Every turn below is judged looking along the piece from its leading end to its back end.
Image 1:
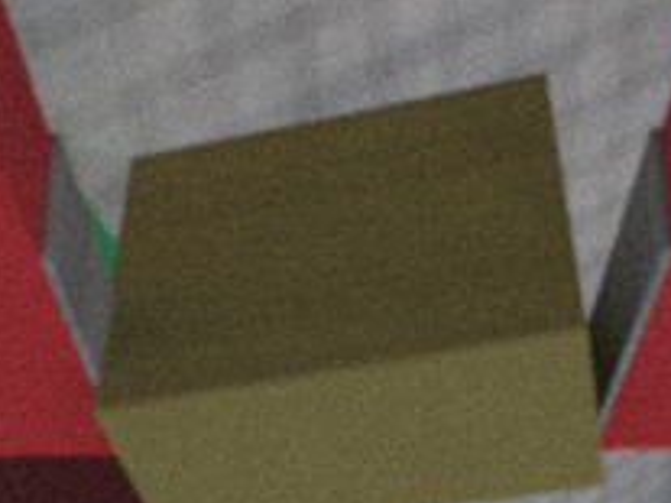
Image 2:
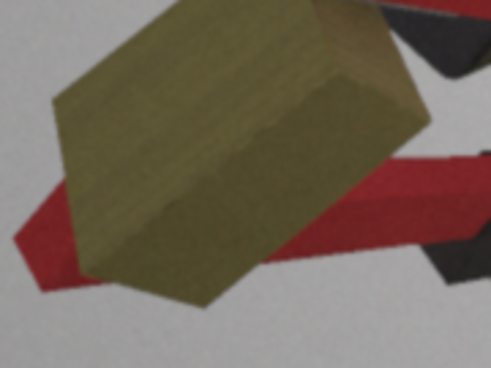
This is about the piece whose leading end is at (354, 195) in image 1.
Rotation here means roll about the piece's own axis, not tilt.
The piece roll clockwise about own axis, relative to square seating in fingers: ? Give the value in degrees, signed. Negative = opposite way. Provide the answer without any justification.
+12.5
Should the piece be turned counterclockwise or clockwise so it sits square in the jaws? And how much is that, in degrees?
12.5° counterclockwise
